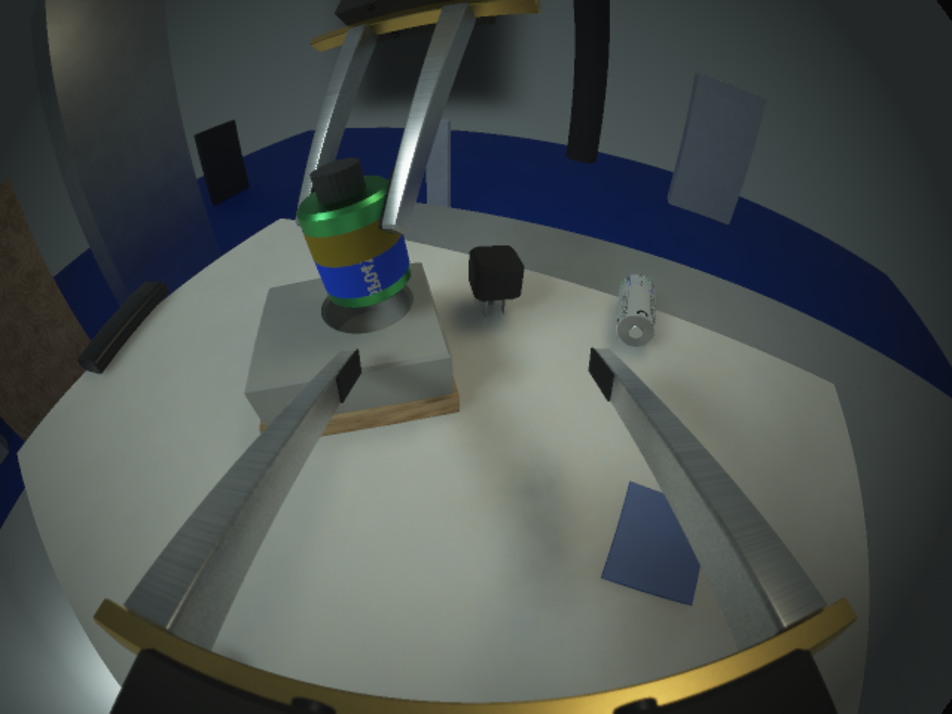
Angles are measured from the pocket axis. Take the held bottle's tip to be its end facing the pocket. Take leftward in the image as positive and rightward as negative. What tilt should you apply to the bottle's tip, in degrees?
7.5°

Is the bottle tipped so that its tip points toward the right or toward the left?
Its tip points toward the right.

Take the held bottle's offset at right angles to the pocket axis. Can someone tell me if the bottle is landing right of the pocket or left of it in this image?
It's landing right of it.

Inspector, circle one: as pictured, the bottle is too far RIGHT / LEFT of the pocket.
Right

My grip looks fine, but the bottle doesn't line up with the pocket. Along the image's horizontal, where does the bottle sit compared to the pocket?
To the right of it.

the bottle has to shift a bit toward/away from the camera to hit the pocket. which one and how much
away, 3.2 mm
